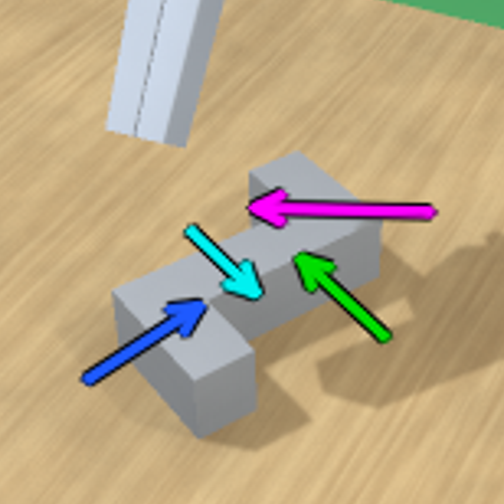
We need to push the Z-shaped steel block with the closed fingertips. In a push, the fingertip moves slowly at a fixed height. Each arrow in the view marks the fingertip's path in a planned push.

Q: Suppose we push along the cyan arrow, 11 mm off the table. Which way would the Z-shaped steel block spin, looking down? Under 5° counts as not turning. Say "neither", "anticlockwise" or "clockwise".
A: neither
